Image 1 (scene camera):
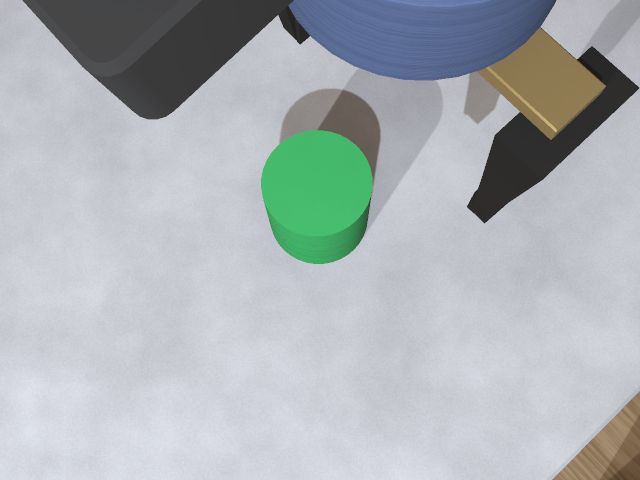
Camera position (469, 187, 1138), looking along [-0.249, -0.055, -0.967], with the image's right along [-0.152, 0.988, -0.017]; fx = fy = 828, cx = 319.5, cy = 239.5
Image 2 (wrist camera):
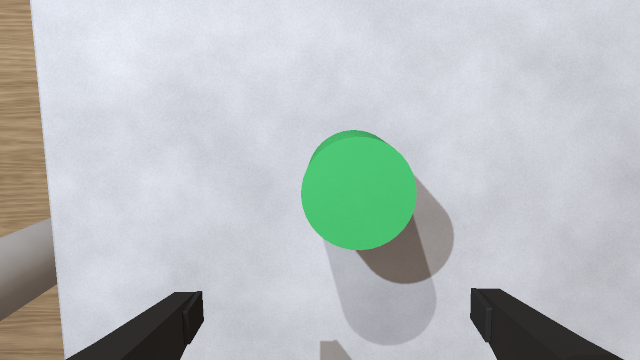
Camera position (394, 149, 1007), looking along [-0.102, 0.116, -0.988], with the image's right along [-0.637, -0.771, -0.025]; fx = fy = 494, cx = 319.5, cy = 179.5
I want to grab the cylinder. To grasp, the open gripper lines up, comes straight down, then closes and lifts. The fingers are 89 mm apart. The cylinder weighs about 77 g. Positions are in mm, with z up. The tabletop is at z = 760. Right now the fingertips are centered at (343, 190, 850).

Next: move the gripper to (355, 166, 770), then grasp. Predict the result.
It's held firmly, and lifts cleanly.
